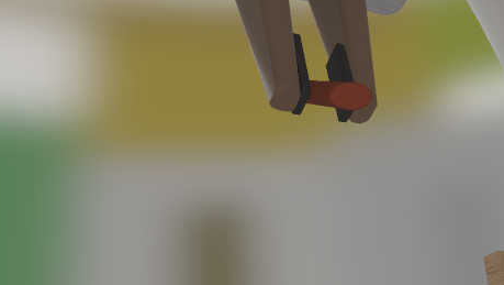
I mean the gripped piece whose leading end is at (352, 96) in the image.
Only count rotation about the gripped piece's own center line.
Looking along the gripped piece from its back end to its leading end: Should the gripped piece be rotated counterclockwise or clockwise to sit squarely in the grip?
counterclockwise
